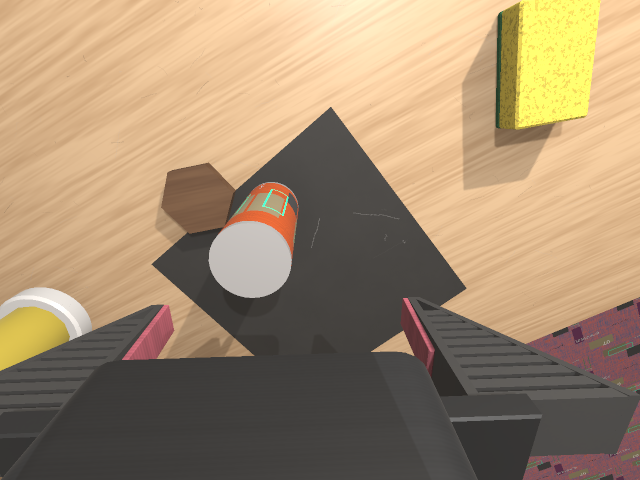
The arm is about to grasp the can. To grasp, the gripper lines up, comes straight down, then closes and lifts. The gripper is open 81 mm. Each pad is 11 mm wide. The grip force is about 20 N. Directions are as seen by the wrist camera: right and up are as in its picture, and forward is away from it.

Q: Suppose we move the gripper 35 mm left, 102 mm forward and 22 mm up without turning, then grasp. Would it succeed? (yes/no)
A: yes

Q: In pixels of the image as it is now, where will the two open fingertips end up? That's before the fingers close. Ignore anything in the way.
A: [188, 247] and [310, 244]

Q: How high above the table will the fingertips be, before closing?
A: 124 mm
